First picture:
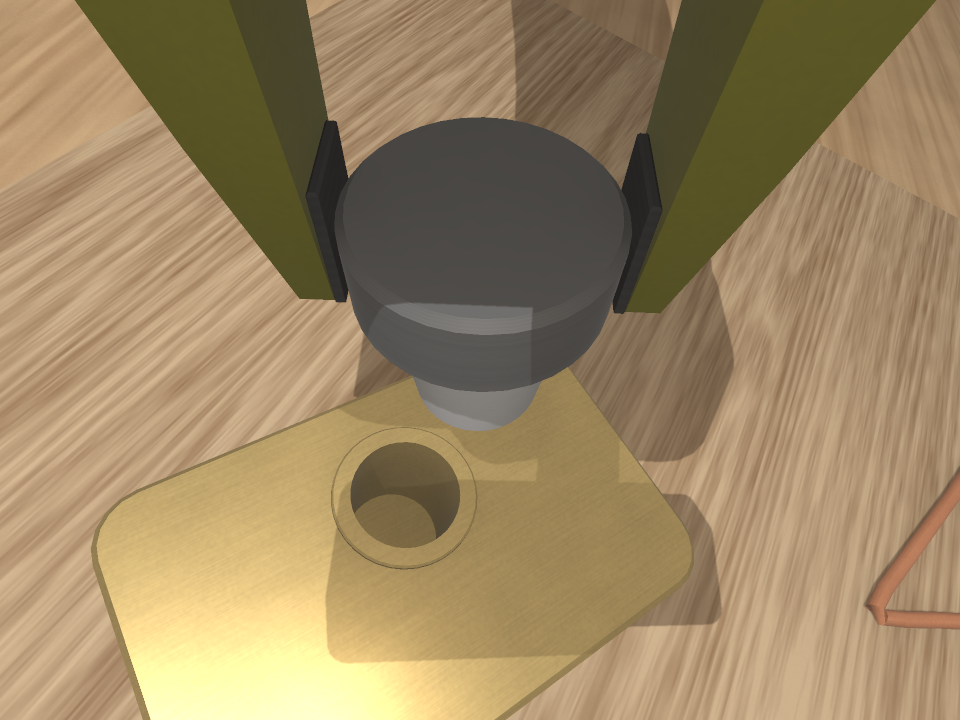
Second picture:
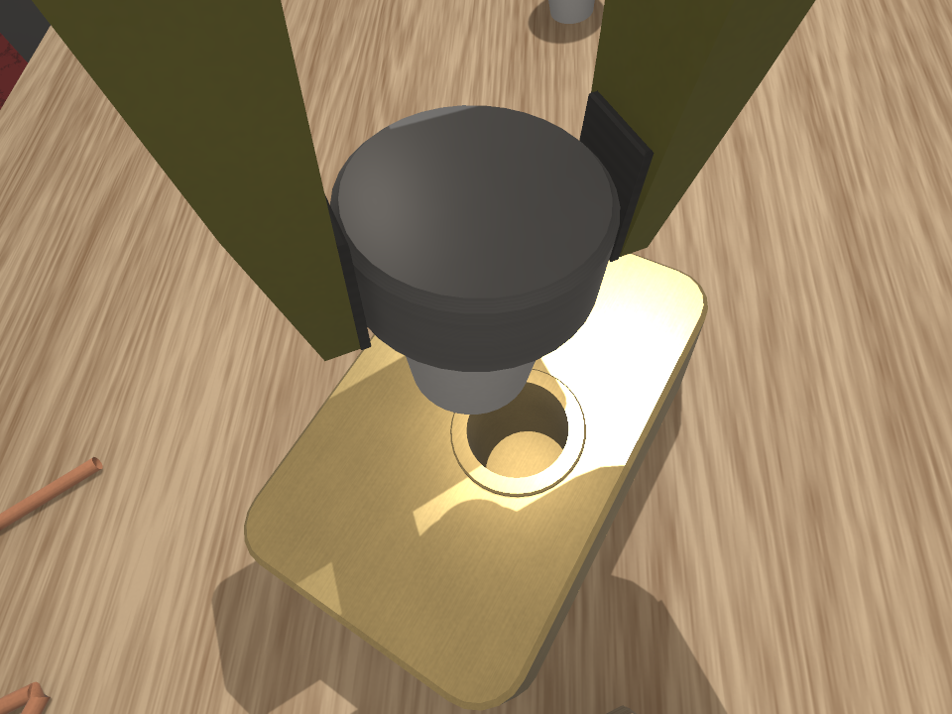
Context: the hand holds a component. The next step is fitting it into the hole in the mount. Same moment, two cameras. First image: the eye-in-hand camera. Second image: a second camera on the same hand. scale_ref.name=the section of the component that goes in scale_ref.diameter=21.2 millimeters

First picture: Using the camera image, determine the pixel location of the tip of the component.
(477, 376)
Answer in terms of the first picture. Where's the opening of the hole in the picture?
(406, 492)
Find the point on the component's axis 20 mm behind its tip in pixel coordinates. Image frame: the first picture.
(480, 288)
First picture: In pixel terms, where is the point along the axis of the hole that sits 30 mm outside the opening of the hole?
(427, 427)
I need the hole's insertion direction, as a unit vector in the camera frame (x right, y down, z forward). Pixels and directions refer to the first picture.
[-0.21, 0.52, 0.83]
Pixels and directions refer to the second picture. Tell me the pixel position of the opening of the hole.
(517, 427)
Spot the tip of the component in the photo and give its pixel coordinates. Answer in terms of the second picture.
(470, 361)
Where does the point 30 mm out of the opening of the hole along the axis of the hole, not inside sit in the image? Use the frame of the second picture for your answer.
(502, 365)
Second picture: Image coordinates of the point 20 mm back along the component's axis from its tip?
(473, 273)
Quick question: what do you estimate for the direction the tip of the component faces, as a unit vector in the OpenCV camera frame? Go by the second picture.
[-0.02, 0.53, 0.85]
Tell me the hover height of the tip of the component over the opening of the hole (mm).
42
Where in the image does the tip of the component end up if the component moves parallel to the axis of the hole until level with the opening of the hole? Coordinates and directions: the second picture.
(501, 451)
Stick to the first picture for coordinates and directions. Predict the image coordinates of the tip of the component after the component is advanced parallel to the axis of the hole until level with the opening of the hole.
(433, 480)
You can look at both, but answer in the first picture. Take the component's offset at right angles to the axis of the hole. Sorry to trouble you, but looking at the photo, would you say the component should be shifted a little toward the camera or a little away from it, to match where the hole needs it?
toward
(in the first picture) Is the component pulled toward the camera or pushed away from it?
pushed
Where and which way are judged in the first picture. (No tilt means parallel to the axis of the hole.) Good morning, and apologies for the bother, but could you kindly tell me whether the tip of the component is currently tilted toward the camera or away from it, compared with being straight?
Away
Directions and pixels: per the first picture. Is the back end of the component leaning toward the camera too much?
Yes
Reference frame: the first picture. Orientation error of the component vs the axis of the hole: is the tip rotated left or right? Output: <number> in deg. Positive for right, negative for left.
10
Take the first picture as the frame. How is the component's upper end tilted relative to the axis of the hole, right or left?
Left
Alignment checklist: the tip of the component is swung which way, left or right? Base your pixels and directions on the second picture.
left
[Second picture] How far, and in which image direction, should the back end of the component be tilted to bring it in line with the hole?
11° to the left
